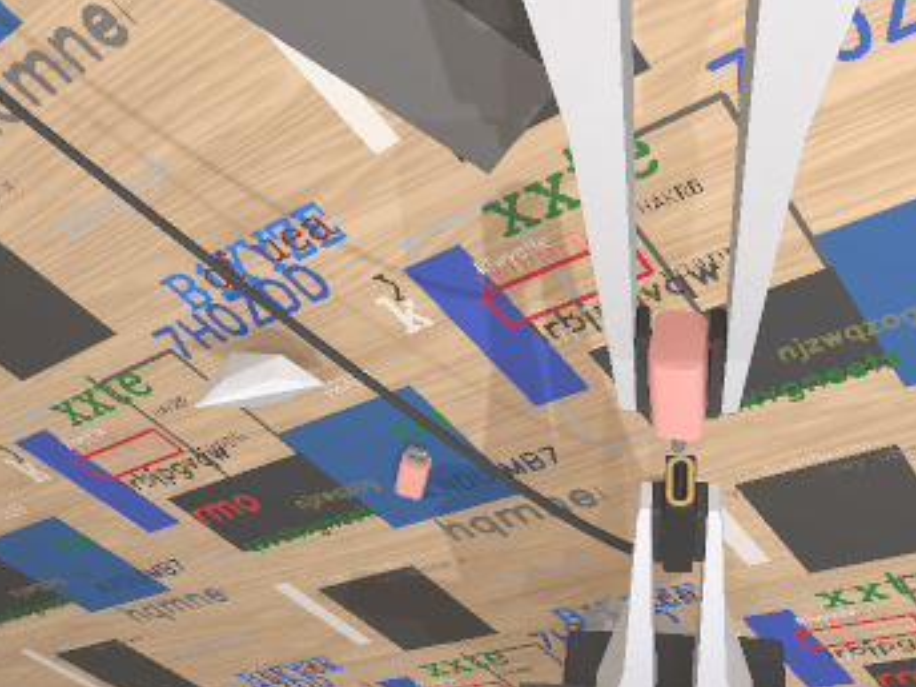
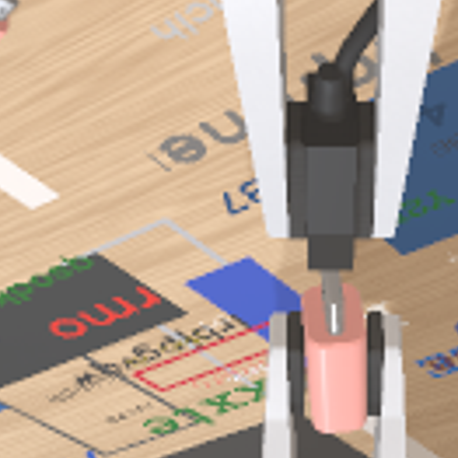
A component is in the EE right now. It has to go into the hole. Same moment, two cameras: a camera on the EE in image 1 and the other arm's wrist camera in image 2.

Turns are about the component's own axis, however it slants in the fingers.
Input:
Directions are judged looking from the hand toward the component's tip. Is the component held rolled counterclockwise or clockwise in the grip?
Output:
Clockwise

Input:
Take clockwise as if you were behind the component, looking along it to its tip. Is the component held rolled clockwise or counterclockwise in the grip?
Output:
Clockwise

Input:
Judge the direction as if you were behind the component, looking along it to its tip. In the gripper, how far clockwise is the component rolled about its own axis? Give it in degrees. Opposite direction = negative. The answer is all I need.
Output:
7
